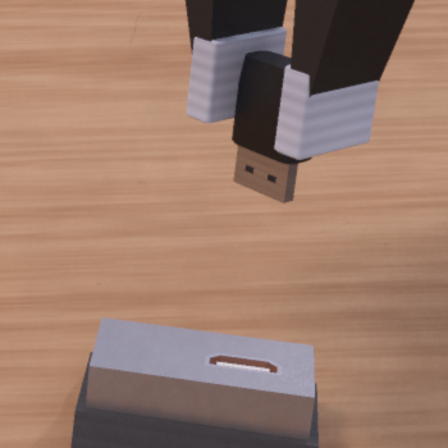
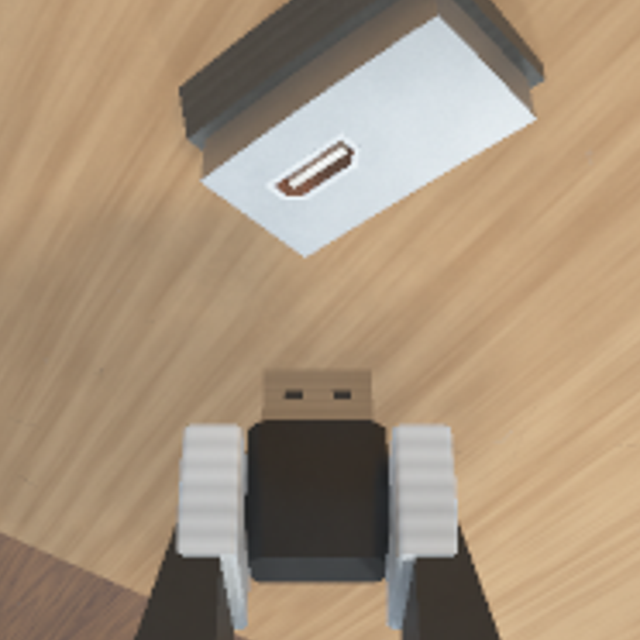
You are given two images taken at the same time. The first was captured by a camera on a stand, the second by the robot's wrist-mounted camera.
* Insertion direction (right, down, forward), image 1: [-0.01, 0.92, 0.38]
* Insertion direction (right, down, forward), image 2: [0.00, -0.88, 0.48]
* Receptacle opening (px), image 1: (243, 363)
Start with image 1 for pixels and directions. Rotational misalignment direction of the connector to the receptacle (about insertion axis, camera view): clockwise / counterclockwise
clockwise
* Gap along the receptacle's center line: 41 mm
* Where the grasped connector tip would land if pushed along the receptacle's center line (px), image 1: (242, 363)
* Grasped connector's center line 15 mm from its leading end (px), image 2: (317, 475)
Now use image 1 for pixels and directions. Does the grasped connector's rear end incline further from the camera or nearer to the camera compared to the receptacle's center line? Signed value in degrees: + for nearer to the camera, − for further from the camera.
0
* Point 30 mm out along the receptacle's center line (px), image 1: (260, 238)
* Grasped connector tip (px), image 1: (265, 191)
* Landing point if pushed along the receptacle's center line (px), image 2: (317, 171)
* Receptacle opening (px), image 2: (317, 171)
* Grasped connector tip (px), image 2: (317, 378)
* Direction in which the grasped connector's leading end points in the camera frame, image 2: [0.00, -0.88, 0.48]
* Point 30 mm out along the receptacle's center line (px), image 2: (317, 316)
